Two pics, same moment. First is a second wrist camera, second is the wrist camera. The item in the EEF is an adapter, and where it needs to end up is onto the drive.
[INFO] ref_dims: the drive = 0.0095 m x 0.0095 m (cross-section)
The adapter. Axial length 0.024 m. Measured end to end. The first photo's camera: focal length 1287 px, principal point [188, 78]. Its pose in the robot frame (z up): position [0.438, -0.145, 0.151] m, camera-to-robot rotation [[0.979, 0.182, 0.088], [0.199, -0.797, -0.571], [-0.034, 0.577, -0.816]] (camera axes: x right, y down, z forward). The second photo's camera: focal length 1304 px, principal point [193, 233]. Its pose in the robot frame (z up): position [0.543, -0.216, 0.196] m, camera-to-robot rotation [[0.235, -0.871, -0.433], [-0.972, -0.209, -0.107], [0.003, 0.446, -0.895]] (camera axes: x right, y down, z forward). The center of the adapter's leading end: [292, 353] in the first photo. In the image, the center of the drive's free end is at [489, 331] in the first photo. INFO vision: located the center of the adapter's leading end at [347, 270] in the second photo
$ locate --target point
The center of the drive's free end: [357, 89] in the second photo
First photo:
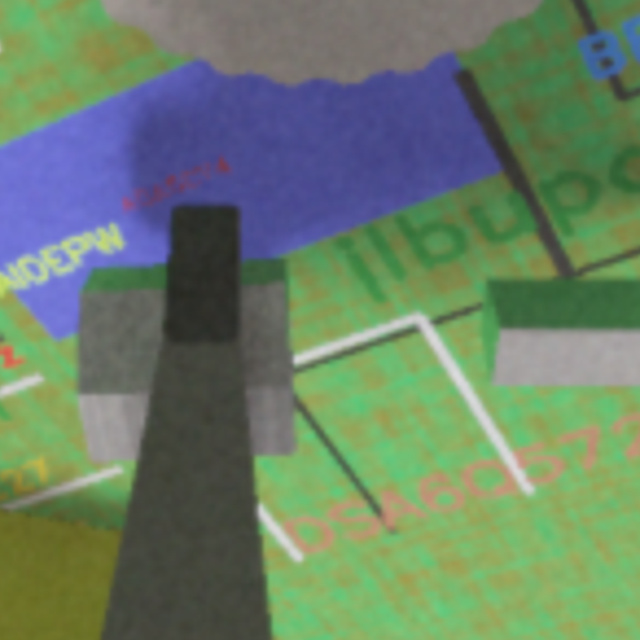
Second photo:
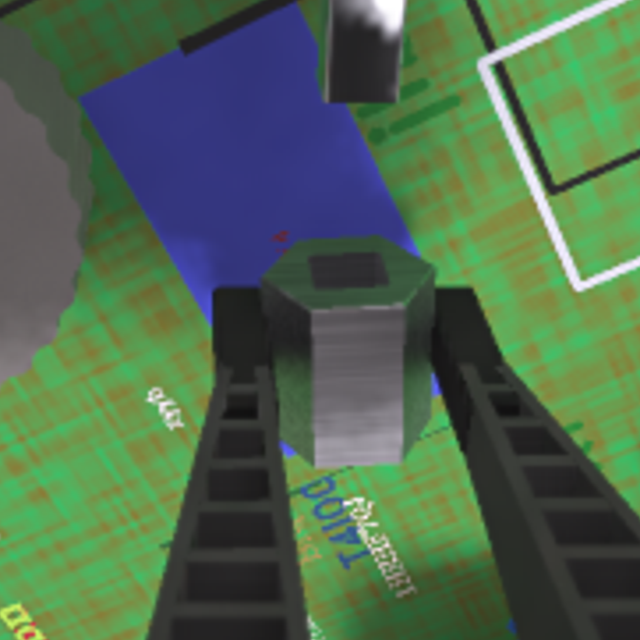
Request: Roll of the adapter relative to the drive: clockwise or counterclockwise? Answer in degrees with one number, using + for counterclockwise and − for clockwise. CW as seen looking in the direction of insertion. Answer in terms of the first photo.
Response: -1
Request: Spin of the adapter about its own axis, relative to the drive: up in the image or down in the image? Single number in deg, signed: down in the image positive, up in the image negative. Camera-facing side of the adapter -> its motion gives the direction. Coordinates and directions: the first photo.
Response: 1
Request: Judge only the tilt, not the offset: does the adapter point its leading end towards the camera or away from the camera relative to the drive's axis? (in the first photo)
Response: Towards
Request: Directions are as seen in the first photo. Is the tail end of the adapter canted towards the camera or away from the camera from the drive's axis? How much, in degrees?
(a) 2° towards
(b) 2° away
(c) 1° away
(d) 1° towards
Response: b
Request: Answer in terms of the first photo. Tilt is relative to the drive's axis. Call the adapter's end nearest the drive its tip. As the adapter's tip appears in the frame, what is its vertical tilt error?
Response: Tip tilted up
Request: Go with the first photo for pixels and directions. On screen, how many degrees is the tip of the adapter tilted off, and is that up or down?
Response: 3°, up
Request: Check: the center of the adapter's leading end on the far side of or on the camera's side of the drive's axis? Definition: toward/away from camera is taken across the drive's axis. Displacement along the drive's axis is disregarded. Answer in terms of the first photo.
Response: Camera's side
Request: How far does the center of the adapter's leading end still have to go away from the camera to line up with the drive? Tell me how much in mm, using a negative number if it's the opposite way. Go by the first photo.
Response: 2.7
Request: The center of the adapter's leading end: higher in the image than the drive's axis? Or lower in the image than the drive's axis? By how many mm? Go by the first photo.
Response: 2.6 mm lower
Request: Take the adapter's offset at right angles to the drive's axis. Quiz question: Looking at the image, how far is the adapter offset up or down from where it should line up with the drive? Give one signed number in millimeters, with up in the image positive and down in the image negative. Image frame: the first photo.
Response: -2.6 mm
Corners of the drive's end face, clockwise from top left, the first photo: [487, 274], [500, 332], [491, 388], [479, 330]
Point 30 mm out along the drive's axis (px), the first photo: [239, 330]
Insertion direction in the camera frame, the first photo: [1.00, 0.00, -0.04]
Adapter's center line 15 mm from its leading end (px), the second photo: [348, 367]
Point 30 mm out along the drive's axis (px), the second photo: [343, 297]
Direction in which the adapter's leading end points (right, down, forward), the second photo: [-0.06, -0.90, -0.44]
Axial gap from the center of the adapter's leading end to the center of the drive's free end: 23.8 mm
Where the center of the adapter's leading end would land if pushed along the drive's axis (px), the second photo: [359, 100]
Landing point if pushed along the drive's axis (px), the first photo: [494, 354]
